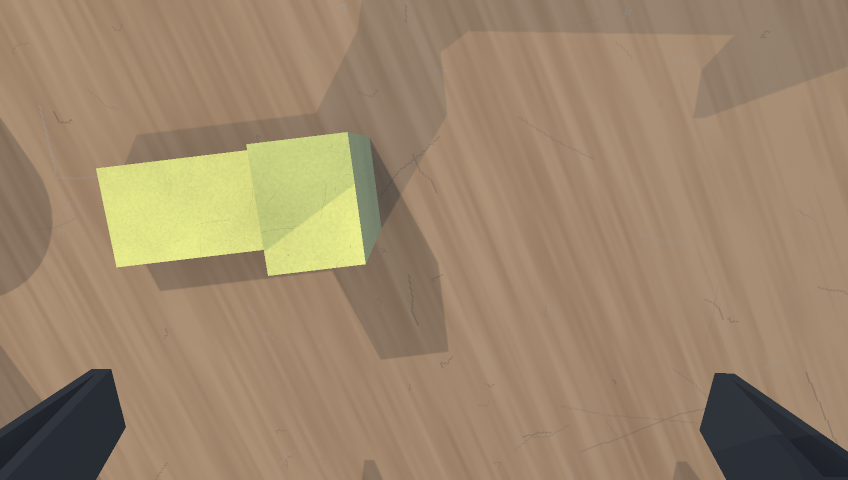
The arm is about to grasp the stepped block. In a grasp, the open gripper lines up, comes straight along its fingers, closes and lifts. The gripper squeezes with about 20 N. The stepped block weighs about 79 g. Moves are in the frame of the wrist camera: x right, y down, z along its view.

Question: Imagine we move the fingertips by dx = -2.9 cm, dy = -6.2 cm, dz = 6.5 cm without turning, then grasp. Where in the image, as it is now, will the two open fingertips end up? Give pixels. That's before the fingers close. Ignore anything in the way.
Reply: (137, 129) and (505, 134)

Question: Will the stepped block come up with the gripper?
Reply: Yes.
